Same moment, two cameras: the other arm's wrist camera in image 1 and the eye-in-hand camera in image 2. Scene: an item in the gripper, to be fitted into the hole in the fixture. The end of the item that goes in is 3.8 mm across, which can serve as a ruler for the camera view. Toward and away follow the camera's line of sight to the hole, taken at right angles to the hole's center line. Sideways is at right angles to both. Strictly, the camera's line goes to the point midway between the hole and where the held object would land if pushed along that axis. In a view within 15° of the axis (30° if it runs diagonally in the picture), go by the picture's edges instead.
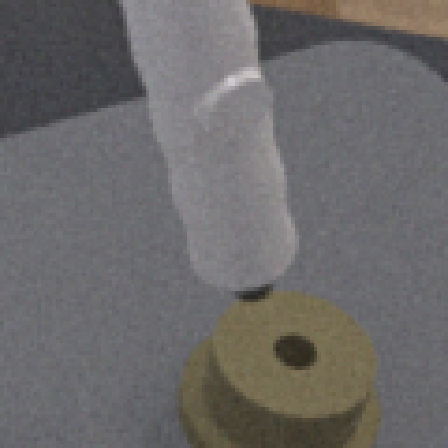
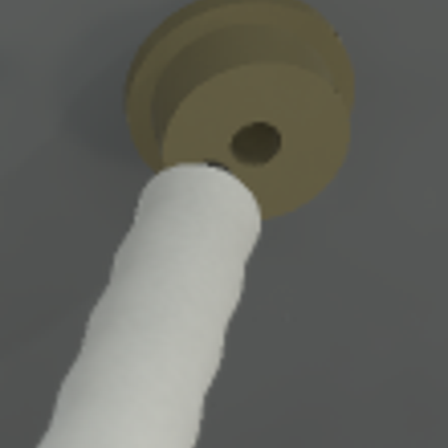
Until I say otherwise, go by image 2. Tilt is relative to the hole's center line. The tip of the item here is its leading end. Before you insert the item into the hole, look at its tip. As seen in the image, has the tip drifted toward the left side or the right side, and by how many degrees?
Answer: The right side, 18 degrees
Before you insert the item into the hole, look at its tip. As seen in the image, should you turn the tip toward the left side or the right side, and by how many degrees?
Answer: The left side, 18 degrees
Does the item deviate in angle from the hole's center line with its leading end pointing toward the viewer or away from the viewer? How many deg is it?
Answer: away, 9 degrees
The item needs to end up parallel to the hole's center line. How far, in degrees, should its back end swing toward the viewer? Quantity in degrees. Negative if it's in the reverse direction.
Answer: -9
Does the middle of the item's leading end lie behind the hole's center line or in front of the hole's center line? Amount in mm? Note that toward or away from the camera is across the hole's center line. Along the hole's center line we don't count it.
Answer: in front, 4 mm
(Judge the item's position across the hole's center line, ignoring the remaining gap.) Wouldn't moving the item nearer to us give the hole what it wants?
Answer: No
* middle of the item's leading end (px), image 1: x=253, y=287
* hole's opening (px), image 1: x=295, y=351
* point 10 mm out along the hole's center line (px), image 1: x=318, y=278
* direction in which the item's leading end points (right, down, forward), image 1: [0.18, 0.65, 0.74]
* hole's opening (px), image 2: x=256, y=144
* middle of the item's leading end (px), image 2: x=211, y=180
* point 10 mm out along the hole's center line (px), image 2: x=280, y=209
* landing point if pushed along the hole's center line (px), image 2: x=194, y=127
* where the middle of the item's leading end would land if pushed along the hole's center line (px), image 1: x=236, y=347
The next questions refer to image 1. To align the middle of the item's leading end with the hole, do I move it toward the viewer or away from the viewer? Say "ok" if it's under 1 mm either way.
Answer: away
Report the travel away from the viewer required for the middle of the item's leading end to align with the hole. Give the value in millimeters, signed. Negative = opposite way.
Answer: 2
